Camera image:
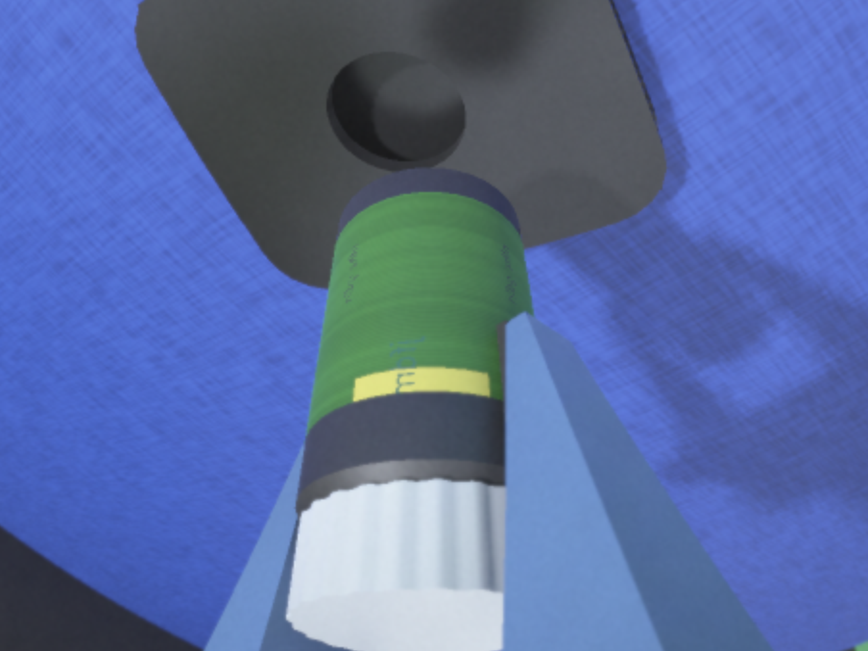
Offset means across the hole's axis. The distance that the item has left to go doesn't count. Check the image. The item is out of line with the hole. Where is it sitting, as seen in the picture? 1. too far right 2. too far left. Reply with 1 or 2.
1
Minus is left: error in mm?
12.4 mm
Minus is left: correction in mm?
-12.4 mm
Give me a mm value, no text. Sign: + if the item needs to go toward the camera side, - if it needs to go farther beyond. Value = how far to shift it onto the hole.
-5.7
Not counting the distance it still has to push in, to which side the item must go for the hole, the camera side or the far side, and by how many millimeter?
To the far side, 5.7 mm.
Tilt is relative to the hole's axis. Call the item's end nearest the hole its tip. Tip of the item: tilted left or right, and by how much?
Left by 9°
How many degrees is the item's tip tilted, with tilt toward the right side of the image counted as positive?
-9°
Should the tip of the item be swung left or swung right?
It should be swung right.
